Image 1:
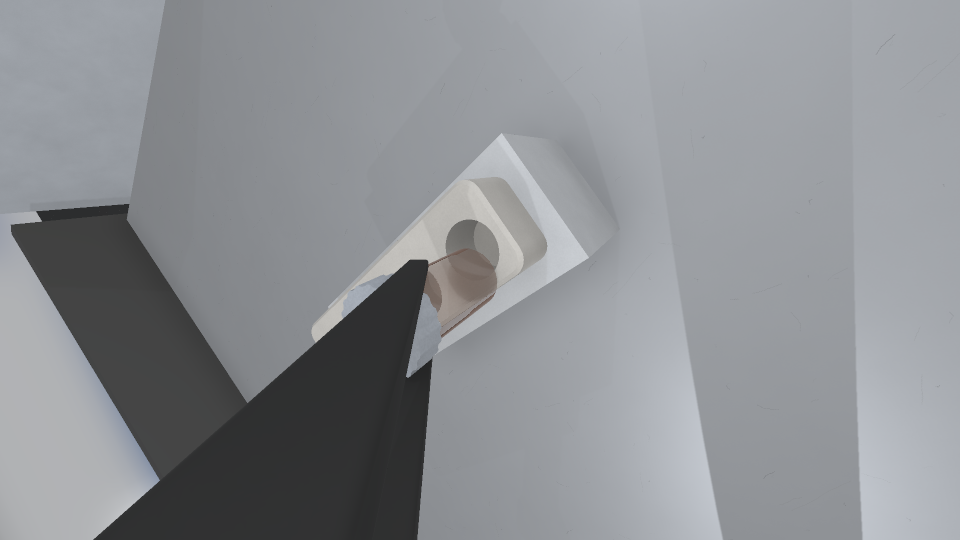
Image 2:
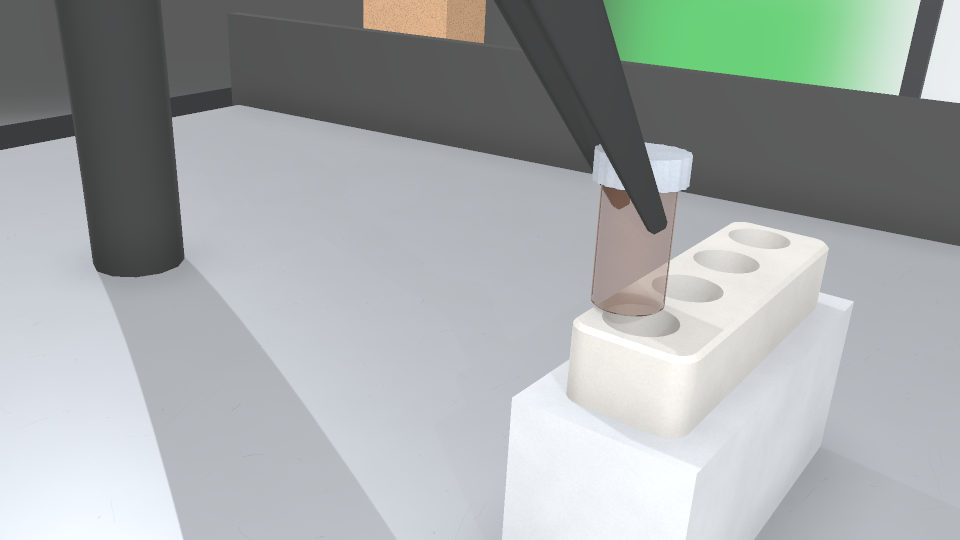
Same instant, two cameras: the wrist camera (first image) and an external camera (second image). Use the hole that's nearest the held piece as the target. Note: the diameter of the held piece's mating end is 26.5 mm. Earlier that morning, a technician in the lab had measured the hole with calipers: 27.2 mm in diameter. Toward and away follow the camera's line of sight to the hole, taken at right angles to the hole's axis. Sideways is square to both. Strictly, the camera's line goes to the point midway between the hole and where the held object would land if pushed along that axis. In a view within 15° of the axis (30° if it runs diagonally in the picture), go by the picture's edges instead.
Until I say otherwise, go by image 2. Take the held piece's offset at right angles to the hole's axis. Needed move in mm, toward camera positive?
10.4 mm

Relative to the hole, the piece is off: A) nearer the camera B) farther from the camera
B

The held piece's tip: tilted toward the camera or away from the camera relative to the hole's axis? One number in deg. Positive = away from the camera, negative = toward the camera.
-3

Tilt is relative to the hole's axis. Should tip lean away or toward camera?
away

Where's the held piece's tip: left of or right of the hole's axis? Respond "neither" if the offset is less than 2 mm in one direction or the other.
Left

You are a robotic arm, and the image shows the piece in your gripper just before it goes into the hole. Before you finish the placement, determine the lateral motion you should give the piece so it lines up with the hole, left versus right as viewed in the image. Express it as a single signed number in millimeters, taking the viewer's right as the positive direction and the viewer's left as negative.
+5.5 mm
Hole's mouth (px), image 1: (471,250)
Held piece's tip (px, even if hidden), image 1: (471,277)
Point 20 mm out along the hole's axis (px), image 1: (444,261)
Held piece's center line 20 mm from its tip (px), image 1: (445,293)
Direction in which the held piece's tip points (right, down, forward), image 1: [0.48, -0.30, 0.82]
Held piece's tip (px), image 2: (627,304)
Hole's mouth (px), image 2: (640,319)
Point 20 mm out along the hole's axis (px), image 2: (647,267)
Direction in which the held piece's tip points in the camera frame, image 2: [-0.04, 0.94, 0.33]
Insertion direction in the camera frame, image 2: [-0.05, 0.93, 0.38]
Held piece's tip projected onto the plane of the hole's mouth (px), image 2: (626,306)
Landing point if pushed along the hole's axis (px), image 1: (472,276)

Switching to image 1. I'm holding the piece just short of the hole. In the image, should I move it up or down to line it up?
up

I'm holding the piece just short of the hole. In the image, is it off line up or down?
down

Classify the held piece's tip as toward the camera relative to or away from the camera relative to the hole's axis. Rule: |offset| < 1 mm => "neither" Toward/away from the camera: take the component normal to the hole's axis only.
Away
